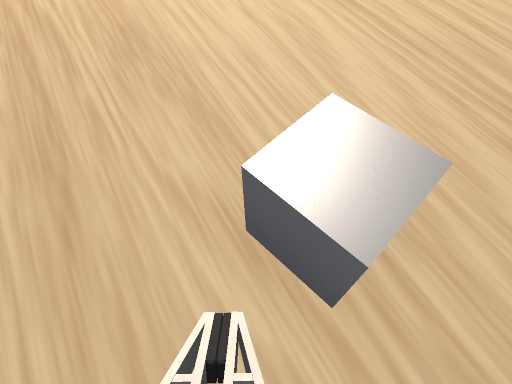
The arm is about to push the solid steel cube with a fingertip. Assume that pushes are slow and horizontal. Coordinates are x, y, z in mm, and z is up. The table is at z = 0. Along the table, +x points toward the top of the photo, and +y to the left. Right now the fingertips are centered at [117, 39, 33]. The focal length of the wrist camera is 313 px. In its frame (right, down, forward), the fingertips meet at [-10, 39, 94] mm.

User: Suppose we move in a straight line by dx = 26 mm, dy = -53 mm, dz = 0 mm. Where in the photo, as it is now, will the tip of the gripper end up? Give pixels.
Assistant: [382, 242]

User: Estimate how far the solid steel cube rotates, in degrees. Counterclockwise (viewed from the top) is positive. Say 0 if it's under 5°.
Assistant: 34

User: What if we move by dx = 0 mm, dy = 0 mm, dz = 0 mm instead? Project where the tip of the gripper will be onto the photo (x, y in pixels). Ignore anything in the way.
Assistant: [223, 322]

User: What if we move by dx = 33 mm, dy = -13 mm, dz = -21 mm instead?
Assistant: [263, 246]

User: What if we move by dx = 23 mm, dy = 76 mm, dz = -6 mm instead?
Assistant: [13, 256]

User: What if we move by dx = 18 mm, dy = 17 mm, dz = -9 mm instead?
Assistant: [179, 273]

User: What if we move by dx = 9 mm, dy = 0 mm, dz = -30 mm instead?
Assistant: [231, 312]

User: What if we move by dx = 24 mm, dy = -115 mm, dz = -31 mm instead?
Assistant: [505, 274]

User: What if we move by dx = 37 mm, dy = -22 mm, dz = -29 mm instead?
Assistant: [285, 243]
